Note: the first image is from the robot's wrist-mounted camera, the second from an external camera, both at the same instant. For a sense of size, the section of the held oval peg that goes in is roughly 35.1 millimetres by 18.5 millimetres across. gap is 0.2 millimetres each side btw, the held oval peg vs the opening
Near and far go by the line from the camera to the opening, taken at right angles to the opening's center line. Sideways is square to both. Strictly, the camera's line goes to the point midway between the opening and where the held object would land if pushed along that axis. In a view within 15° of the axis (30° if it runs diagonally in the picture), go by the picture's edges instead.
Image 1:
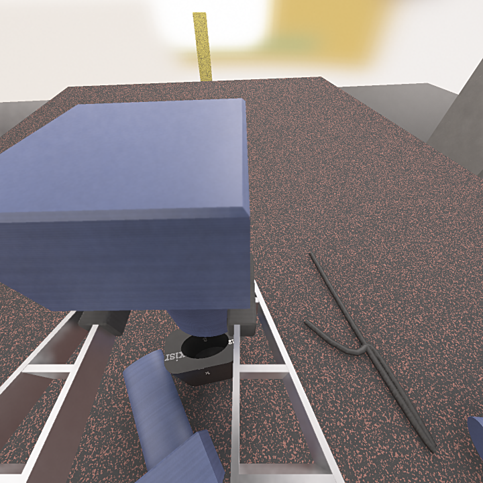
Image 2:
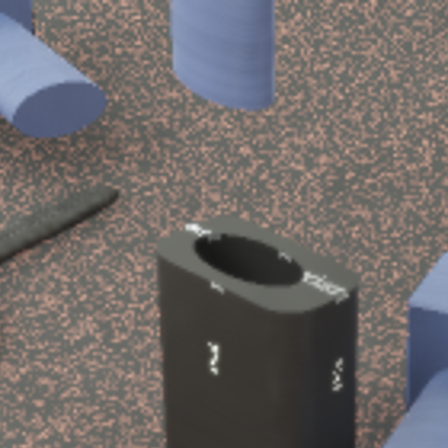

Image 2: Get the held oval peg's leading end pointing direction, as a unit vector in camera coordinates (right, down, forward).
[-0.03, 0.74, 0.68]
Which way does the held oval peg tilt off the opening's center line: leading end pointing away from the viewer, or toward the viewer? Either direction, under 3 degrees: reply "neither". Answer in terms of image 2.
neither
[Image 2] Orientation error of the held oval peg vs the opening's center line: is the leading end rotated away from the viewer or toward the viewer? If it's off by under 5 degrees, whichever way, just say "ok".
ok
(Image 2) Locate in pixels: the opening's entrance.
[248, 259]
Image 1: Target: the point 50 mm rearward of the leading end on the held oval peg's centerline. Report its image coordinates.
[187, 274]
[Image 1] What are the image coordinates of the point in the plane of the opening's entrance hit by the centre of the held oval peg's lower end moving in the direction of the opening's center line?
[214, 341]
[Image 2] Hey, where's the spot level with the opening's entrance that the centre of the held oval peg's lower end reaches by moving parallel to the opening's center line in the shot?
[228, 250]
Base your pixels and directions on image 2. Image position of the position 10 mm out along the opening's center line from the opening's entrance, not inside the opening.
[247, 223]
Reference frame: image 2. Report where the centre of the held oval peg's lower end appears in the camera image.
[223, 81]
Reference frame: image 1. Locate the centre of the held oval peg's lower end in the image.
[207, 320]
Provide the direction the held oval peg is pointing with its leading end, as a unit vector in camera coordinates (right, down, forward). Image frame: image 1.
[0.03, 0.65, 0.76]
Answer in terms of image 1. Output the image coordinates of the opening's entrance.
[205, 343]
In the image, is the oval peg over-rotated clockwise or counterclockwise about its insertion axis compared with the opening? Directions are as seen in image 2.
clockwise
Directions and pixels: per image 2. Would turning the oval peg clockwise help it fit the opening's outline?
No.
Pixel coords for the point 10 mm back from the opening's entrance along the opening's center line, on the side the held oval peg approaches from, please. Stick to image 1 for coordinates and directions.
[203, 340]
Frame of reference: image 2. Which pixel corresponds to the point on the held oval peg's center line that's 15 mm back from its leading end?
[222, 20]
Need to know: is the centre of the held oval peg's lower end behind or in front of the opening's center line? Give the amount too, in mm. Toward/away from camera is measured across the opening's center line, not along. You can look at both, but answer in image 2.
behind, 5 mm
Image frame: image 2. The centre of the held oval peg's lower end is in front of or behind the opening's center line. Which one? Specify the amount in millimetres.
behind, 5 mm
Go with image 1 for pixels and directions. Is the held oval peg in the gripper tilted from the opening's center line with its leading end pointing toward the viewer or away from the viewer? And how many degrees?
toward, 1.4 degrees
